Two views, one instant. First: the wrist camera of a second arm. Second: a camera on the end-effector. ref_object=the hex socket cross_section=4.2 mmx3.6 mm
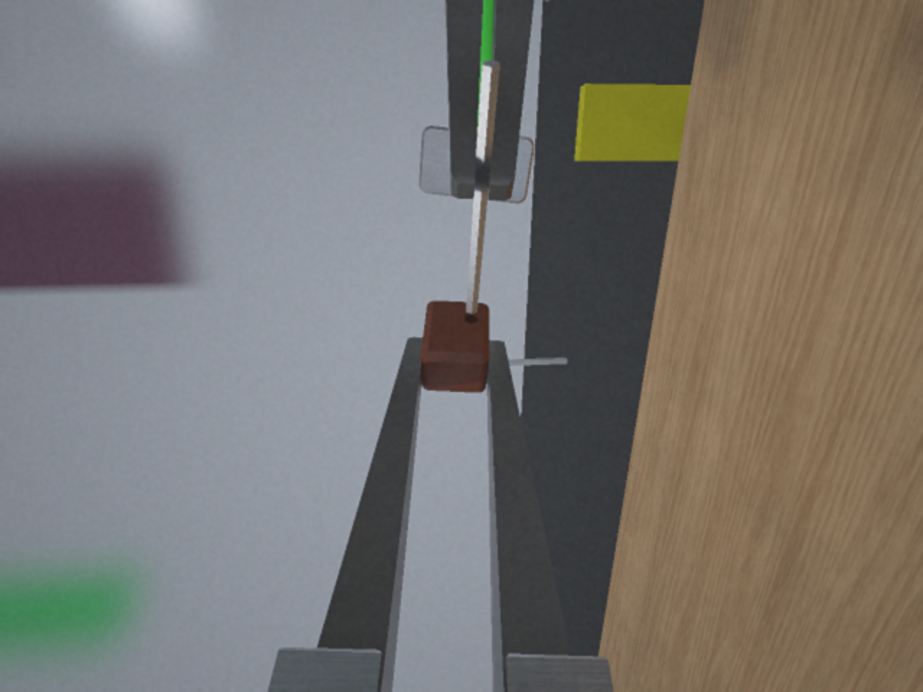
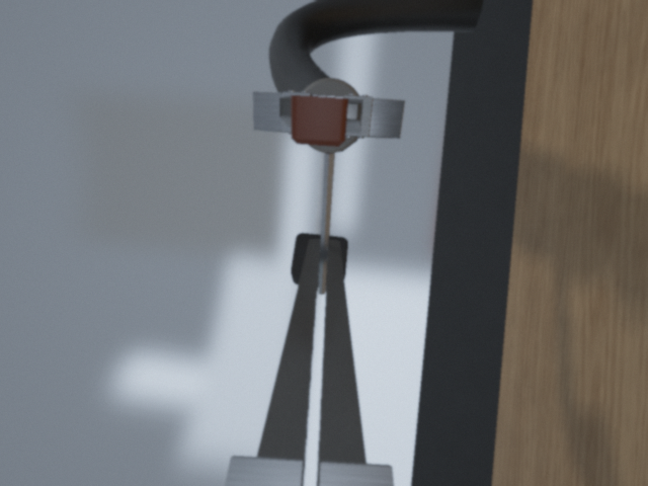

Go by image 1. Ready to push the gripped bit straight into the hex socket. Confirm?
Yes. It's lined up and straight, so slide it straight in.
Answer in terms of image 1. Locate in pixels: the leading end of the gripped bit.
[471, 310]
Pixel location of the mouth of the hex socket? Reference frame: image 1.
[471, 318]
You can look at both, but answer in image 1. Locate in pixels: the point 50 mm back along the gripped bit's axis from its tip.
[485, 137]
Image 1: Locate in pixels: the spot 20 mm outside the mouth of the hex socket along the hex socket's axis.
[474, 265]
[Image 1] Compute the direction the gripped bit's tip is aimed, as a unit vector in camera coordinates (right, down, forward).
[-0.04, 0.66, 0.75]
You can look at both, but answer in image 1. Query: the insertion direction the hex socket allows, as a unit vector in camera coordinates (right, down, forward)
[-0.03, 0.66, 0.75]
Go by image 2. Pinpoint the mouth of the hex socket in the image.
[329, 143]
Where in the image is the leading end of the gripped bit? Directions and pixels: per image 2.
[329, 153]
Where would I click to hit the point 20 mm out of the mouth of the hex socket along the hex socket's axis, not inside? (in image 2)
[326, 194]
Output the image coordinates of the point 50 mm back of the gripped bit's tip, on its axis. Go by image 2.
[323, 267]
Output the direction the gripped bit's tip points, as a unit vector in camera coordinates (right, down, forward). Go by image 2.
[0.05, -0.91, -0.41]
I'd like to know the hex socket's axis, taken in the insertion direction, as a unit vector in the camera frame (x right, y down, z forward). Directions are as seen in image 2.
[0.05, -0.91, -0.41]
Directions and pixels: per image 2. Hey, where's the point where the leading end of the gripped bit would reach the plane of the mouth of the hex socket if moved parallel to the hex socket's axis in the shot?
[329, 143]
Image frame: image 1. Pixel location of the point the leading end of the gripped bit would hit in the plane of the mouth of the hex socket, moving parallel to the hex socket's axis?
[471, 318]
